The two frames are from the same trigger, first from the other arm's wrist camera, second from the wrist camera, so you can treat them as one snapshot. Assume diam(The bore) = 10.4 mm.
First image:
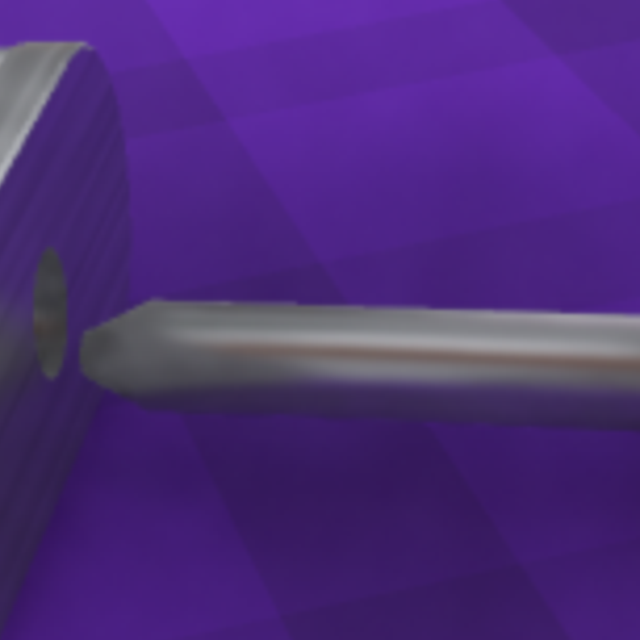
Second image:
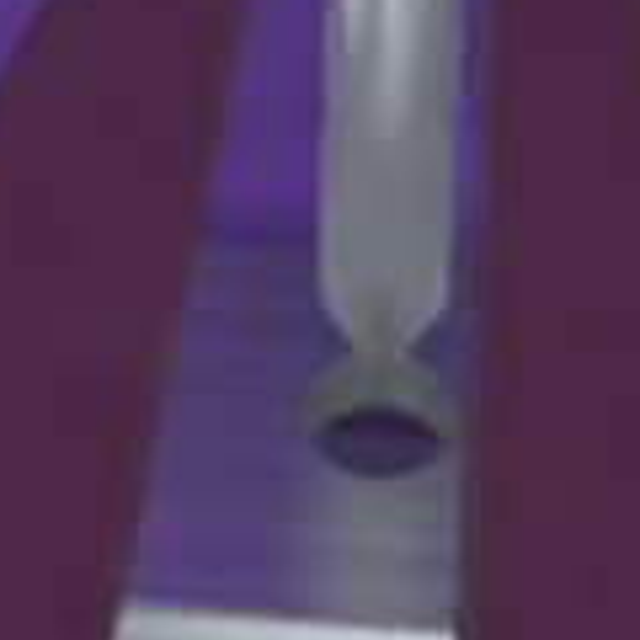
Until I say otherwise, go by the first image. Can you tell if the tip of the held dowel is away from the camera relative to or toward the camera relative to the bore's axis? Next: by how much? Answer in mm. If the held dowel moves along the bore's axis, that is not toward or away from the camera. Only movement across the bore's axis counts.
1.8 mm away
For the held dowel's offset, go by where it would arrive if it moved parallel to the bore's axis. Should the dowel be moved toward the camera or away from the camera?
toward the camera
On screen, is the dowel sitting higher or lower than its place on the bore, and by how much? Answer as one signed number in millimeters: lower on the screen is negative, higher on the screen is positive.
-3.2 mm
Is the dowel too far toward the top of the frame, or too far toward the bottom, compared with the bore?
Too far toward the bottom
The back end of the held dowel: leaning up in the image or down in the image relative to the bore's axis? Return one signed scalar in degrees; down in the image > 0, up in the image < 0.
2
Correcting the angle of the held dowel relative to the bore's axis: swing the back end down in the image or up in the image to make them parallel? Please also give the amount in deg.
2° up
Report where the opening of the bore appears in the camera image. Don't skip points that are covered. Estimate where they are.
(50, 313)
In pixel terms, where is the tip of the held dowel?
(85, 353)
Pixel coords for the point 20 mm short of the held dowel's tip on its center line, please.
(333, 362)
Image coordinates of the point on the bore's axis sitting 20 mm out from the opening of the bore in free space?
(299, 312)
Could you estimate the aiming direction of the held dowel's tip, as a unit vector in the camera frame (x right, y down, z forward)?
[-0.97, -0.06, 0.21]
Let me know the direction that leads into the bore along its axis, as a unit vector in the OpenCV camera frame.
[-0.97, -0.03, 0.23]
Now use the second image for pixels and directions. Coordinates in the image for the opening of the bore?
(378, 412)
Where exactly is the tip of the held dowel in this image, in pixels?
(381, 344)
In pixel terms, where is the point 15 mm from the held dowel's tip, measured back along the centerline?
(388, 174)
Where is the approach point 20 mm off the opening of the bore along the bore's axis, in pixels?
(383, 190)
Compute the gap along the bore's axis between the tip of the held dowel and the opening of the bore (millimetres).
2.3
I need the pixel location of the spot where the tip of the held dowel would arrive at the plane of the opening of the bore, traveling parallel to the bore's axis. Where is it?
(381, 368)
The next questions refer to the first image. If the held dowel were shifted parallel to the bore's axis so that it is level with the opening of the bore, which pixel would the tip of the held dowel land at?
(57, 353)
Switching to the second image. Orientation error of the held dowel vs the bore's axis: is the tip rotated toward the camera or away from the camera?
toward
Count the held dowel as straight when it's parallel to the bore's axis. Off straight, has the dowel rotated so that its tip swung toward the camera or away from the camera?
Toward the camera
